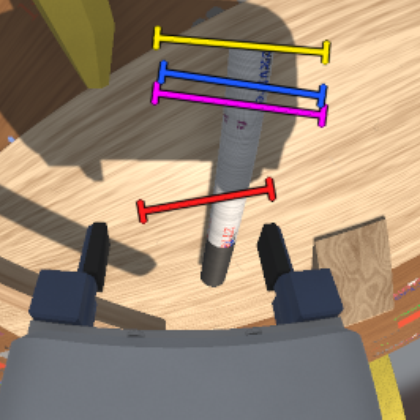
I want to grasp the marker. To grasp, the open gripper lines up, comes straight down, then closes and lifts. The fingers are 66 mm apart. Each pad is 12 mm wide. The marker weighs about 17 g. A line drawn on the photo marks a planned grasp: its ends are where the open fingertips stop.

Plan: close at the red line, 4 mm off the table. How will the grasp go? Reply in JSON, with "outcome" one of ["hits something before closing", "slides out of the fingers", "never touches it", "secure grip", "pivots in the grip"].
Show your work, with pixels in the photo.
Open fingertips: [141, 211] and [270, 188]
Way in: clear.
The fingers overlap it by 12 mm from their tips.
Width at the pads: 18 mm
Once gripped, the pads press on it head-on.
Weight: about 17 g
Center of mass: [229, 195], 5 mm horizontally from the middle of where it's gripped
The pads can hold that.
Answer: {"outcome": "secure grip"}
